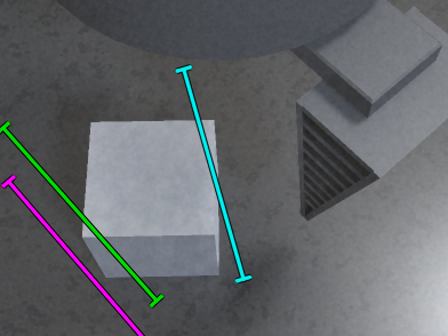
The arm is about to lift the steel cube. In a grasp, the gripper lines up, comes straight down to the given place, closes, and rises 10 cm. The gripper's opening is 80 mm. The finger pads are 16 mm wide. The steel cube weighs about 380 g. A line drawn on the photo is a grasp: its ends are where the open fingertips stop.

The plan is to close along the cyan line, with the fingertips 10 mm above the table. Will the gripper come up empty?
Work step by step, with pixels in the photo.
Open fingertips: (183, 69) and (243, 279)
Way in: clear.
The fingers overlap it by 27 mm from their tips.
Width at the pads: 36 mm
Once gripped, the pads press on it head-on.
Weight: about 380 g
Center of mass: (157, 202), 17 mm horizontally from the middle of where it's gripped
The pads can hold that.
Answer: No.
